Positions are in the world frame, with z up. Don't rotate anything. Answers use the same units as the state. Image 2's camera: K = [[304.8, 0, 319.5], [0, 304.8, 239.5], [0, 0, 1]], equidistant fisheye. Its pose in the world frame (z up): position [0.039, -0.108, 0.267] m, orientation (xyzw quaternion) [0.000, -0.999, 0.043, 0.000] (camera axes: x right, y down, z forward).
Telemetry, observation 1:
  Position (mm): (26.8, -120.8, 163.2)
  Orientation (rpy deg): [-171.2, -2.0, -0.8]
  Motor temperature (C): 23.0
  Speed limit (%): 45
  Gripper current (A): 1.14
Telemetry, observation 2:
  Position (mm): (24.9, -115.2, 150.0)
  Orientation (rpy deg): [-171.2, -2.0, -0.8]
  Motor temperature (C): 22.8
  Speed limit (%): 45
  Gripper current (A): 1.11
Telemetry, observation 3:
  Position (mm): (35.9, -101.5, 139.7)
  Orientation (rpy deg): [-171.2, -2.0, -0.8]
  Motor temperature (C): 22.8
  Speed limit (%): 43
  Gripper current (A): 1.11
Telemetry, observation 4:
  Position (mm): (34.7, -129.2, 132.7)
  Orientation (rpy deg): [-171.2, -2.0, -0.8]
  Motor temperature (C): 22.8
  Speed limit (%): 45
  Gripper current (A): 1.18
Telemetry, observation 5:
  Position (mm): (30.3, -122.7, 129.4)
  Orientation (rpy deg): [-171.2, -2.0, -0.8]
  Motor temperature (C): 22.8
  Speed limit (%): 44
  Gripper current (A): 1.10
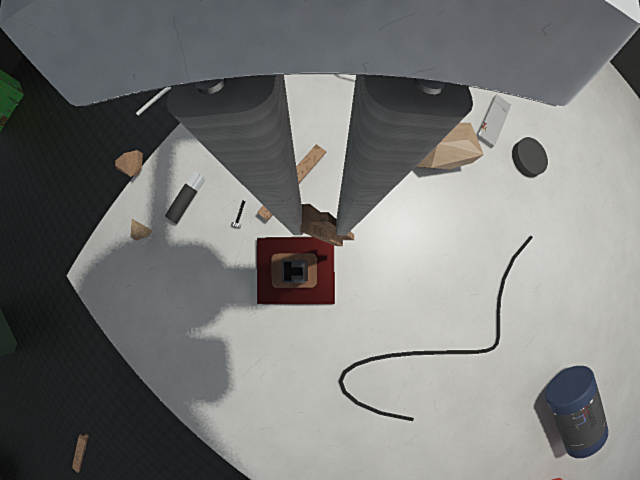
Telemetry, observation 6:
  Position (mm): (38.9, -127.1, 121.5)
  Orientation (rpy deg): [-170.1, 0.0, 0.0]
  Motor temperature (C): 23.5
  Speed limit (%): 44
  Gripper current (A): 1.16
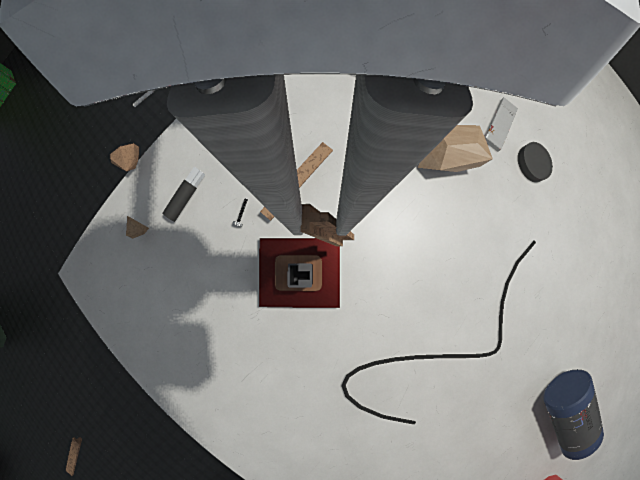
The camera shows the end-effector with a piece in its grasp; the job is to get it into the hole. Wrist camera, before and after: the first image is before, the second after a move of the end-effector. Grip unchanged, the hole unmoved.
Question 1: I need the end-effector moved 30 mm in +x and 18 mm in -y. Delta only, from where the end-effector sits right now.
(30.0, -18.0, 0.0)
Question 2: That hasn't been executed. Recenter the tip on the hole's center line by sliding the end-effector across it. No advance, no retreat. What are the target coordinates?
(70.9, -101.1, 121.5)
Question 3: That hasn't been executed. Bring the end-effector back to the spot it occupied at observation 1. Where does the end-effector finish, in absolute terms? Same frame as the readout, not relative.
(26.8, -120.8, 163.2)
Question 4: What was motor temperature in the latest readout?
23.5 C
